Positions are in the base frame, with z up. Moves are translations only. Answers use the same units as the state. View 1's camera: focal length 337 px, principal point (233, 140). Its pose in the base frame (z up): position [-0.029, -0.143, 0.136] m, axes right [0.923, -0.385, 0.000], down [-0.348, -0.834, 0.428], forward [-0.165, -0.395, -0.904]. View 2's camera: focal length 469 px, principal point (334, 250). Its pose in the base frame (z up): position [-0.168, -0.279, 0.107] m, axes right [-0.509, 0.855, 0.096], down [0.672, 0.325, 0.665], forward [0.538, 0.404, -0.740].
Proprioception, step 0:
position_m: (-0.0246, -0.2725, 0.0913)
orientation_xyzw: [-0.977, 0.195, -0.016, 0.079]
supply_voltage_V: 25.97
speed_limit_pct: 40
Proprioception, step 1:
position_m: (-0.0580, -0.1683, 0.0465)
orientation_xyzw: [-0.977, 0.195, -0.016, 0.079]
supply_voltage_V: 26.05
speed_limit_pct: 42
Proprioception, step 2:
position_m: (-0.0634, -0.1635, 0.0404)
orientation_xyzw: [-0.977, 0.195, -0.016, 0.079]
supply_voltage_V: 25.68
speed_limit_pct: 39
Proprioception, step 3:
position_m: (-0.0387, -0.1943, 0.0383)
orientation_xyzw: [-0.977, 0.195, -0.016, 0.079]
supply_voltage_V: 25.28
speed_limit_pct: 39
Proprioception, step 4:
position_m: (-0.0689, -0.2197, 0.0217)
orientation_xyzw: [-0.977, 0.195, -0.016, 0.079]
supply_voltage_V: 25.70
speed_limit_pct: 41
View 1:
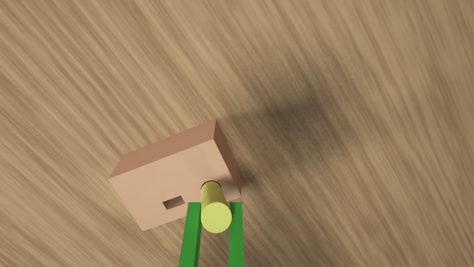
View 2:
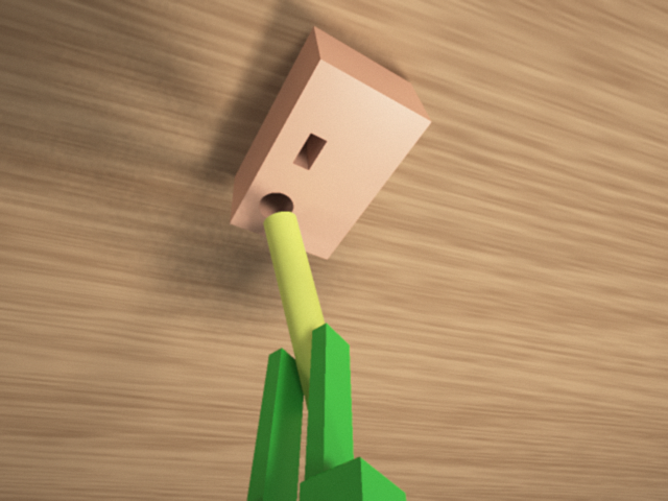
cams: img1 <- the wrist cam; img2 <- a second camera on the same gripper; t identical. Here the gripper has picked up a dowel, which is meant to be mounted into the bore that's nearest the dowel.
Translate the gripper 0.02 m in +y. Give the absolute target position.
(-0.0689, -0.1997, 0.0217)
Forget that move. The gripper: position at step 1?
(-0.0580, -0.1683, 0.0465)
